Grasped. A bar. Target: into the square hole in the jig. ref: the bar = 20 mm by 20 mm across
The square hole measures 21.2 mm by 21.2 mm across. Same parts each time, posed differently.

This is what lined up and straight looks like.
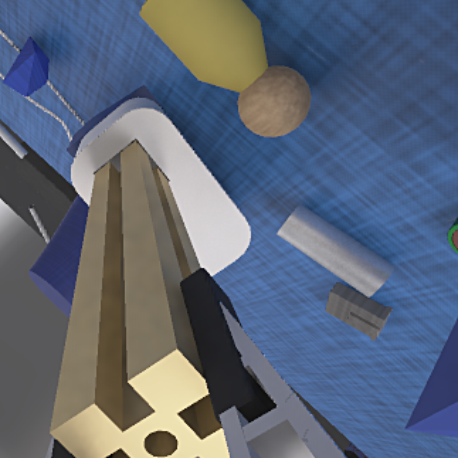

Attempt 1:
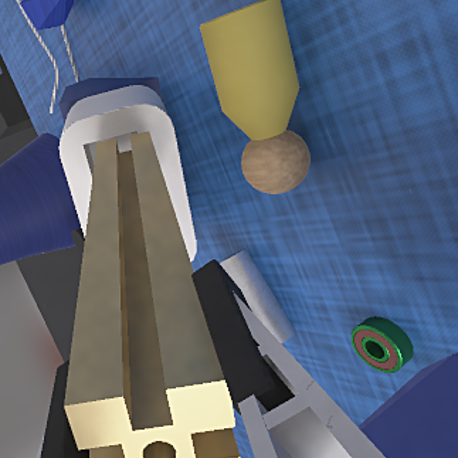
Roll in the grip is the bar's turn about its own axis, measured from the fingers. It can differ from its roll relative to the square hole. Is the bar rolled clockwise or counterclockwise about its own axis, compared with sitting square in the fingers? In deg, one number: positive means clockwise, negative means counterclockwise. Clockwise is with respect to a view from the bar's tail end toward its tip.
+27
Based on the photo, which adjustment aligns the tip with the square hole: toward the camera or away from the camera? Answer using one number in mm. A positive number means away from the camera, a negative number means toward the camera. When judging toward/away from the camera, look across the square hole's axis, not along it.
+1.0
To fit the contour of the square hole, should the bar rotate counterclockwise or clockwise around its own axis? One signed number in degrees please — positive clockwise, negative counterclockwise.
-2
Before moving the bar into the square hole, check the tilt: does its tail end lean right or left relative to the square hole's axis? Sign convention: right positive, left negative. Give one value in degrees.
0
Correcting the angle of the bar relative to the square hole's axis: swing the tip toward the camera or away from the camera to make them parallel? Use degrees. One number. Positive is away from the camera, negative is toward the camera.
-3
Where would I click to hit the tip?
x=128, y=162
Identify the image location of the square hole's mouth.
x=116, y=163
